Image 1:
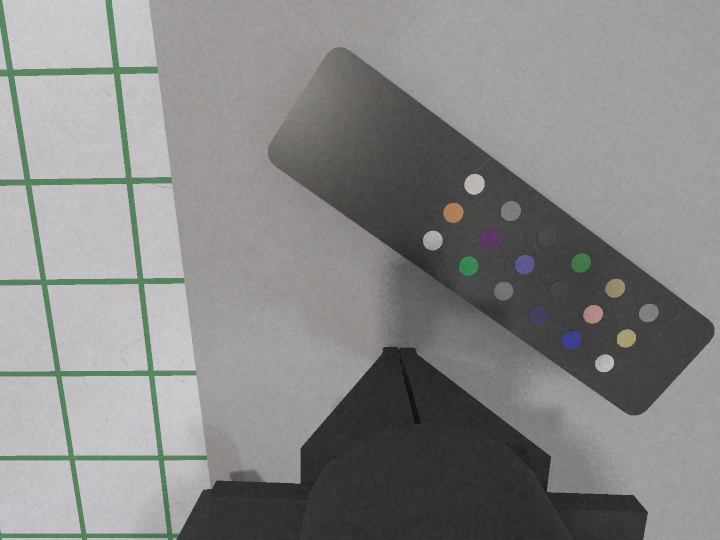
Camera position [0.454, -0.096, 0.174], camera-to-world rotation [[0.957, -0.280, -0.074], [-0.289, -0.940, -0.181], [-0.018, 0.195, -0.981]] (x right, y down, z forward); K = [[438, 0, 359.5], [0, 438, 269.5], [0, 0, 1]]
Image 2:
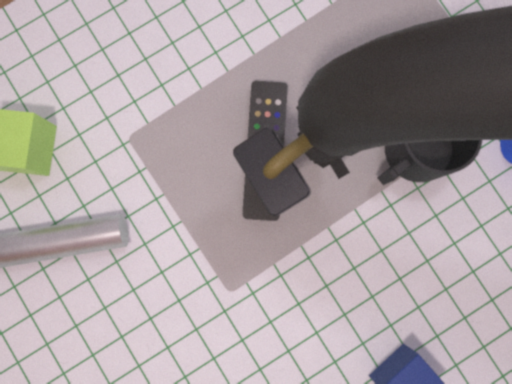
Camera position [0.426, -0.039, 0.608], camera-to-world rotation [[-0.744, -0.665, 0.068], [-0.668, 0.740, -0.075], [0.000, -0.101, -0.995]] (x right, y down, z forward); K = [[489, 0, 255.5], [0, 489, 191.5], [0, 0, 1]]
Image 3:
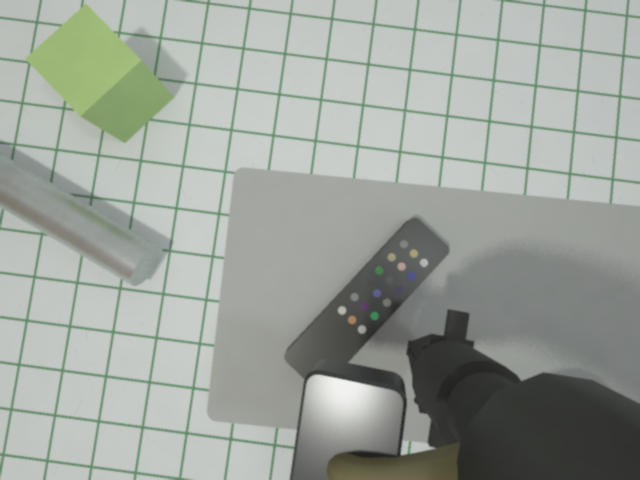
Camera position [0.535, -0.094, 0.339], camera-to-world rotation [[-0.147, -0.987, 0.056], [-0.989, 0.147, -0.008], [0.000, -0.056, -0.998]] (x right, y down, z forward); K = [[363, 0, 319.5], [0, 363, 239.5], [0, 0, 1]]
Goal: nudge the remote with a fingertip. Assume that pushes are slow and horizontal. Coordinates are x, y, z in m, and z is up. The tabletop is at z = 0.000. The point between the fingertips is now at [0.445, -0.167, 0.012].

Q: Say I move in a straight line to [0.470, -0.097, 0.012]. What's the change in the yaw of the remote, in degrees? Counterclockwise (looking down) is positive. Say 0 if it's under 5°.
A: -22

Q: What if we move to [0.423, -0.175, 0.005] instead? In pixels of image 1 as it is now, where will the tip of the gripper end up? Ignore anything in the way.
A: [351, 391]

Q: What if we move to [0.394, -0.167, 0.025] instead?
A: [268, 418]
